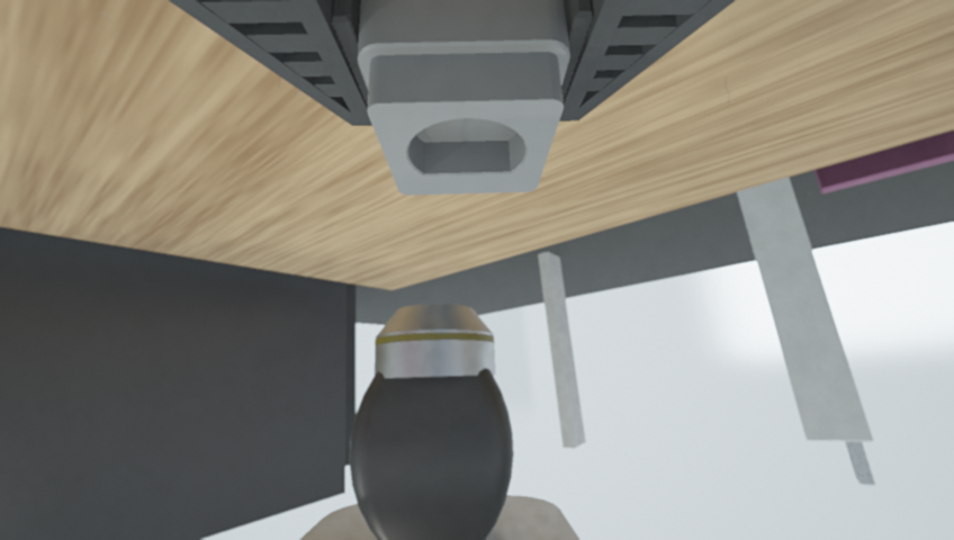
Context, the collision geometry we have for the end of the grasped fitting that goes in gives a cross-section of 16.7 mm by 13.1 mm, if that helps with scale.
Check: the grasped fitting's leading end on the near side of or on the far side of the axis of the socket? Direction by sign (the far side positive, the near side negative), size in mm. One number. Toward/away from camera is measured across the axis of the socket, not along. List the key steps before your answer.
Tip at [435, 311], socket at [467, 156]
Gap along the axis ≈ 23.1 mm
Pushed straight in, it lands at [434, 169]
Its miss has a component of 12.5 px to the far side
Scale that way ≈ 3.38 px/mm
Offset = 12.5 / 3.38 = 3.7 mm
Final answer: 3.7
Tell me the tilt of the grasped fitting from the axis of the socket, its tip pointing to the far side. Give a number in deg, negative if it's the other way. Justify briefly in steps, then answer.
If it were straight, the grasped fitting would be seen about 80° from end-on
It's seen about 80° from end-on
Its rear end leans 80 - 80 = 0°
Final answer: 0
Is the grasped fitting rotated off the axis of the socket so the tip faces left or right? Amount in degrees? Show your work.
Tip at [435, 311]
20 mm back along its center line: [435, 461]
If it were straight, that would be at [436, 461]
The difference has a component of 0.3 px left
At about 7.62 px/mm, that's 0.3 / 7.62 = 0.0 mm
Its rear end leans asin(0.0 / 20) = 0° that way
Final answer: 0°
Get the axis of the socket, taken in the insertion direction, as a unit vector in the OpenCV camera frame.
[-0.03, -0.96, 0.27]
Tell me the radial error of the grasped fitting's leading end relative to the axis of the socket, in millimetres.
6.3
